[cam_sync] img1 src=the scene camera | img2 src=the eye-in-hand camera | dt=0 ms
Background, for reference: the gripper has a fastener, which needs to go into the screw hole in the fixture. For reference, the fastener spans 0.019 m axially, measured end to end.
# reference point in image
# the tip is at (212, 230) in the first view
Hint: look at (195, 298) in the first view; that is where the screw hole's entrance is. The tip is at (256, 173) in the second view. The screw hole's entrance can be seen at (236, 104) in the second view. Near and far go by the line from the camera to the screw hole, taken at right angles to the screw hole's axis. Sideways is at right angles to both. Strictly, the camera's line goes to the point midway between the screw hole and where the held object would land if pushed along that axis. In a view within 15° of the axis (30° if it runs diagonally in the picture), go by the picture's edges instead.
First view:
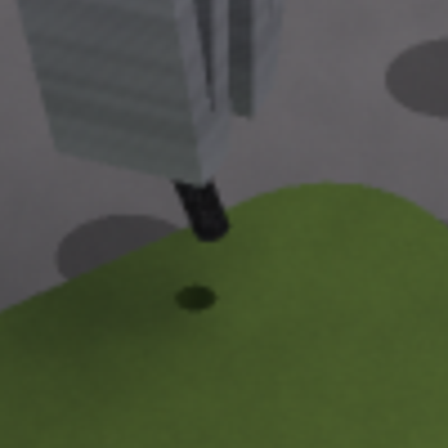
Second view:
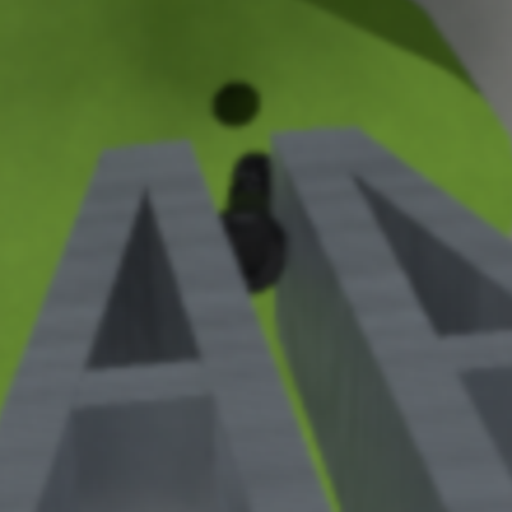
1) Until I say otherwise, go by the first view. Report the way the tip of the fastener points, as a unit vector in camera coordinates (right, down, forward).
[0.27, 0.71, 0.65]
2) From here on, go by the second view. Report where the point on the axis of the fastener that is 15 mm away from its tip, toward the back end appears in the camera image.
(246, 237)
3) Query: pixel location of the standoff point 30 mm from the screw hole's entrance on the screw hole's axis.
(328, 323)
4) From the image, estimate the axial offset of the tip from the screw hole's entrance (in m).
0.0071 m
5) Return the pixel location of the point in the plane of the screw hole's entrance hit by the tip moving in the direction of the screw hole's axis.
(237, 127)
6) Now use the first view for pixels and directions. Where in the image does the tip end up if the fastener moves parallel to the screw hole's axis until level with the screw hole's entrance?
(214, 302)
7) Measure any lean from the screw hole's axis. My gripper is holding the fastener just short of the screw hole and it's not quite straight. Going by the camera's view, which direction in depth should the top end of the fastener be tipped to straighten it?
Away from the camera
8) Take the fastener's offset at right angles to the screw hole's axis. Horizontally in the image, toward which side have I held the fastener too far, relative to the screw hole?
The right.
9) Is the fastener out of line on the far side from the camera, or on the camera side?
On the camera side, 0.6 mm.
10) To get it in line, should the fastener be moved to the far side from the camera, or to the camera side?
To the far side from the camera, 0.6 mm.
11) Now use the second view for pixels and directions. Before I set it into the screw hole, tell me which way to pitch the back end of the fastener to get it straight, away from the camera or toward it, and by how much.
Away from the camera by 14.3°
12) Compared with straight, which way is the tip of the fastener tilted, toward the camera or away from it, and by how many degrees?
Away from the camera, 14.3°
